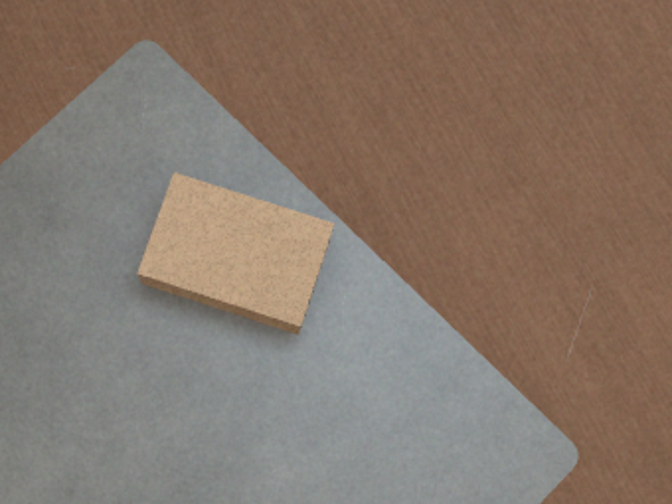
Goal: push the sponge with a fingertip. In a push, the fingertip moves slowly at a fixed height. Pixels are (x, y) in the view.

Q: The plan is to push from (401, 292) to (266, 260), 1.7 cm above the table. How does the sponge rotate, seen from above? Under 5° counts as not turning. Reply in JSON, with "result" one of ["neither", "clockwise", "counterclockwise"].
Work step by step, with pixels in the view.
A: In the view, it goes mostly left.
The center of mass is at (236, 254).
The push's line passes through the center of mass.
Pushing left, through the center of mass, slides it with almost no turn.
Answer: {"result": "neither"}
